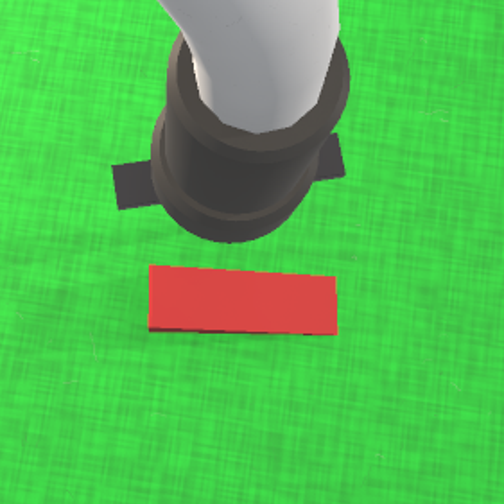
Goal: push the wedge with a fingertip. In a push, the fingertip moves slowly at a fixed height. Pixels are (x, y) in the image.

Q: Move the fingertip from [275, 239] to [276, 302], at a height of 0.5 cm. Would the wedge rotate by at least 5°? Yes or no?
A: Yes
